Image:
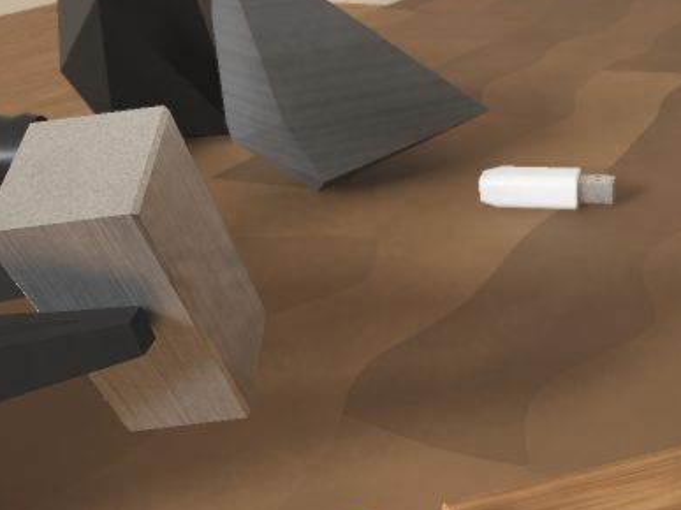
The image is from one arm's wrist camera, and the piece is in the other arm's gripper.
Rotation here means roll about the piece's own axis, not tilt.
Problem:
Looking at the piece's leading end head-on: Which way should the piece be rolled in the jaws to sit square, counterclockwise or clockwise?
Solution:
clockwise

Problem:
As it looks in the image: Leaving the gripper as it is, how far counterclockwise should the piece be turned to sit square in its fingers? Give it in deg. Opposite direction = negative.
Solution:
-16

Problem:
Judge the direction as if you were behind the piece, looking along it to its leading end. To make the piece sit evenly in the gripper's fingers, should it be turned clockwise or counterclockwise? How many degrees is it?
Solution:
counterclockwise, 16°

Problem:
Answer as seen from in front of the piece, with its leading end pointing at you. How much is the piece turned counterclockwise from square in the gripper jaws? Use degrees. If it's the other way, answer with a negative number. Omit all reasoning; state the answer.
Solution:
16
